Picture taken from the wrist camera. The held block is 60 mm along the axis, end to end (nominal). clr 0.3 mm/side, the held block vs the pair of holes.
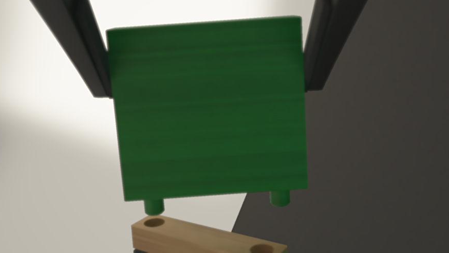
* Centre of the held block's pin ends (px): (217, 208)
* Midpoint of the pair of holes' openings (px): (204, 235)
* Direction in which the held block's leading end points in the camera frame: [0.07, 0.98, 0.20]
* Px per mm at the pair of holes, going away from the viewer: 1.4
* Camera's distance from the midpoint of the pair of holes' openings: 16.4 cm
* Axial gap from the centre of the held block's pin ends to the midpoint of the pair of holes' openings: 5.7 mm
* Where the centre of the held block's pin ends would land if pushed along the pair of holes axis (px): (218, 224)
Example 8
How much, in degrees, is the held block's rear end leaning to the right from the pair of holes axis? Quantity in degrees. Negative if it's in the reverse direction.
-1
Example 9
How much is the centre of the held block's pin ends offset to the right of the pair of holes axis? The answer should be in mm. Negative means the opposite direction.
4.7
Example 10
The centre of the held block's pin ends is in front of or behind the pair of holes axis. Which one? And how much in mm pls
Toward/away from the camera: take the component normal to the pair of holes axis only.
Behind, 7.0 mm
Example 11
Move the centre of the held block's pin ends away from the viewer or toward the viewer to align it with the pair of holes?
Toward
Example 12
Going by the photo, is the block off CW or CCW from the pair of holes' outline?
It's off 34° CCW.
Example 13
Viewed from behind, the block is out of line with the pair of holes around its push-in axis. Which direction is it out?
Counterclockwise
